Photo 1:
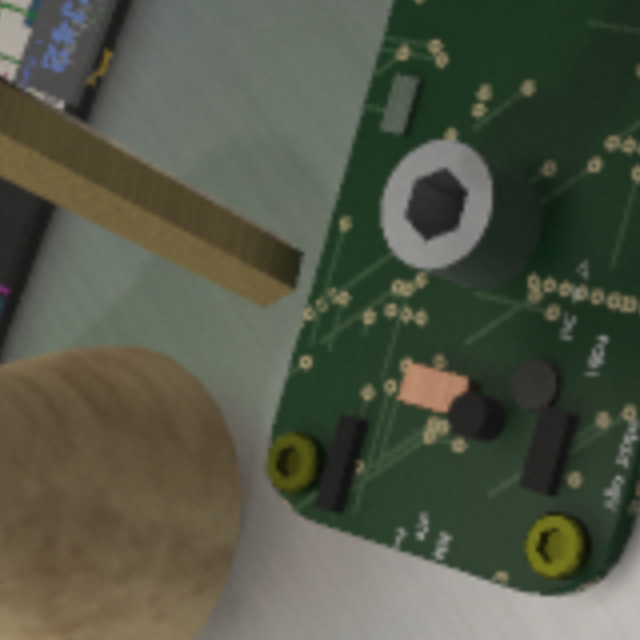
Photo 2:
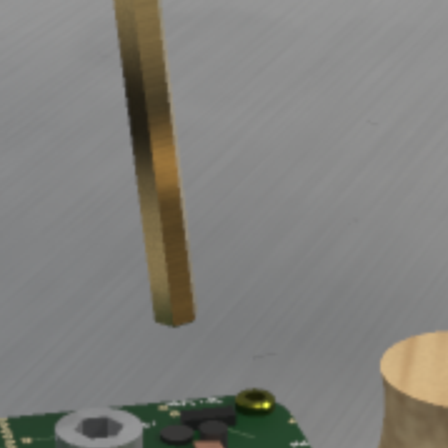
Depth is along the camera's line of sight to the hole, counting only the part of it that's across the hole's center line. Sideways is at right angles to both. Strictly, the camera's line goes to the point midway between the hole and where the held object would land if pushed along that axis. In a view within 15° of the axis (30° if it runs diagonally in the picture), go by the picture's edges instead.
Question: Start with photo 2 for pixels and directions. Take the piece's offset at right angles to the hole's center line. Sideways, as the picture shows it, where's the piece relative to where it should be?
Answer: Too far right

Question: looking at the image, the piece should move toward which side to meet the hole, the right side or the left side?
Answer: the left side

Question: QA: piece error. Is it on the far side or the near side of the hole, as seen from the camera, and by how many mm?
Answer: Far side, 1 mm

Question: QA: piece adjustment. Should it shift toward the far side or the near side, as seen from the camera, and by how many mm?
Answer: Near side, 1 mm

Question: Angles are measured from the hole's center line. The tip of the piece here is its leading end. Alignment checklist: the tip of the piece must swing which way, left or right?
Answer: left

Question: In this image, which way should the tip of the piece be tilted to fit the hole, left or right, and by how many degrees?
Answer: Left, 6 degrees

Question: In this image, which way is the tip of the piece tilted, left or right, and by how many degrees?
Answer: Right, 6 degrees

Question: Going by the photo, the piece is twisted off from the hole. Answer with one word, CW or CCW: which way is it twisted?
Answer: CCW

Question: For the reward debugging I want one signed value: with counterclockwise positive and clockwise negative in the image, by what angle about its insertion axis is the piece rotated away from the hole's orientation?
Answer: 11°
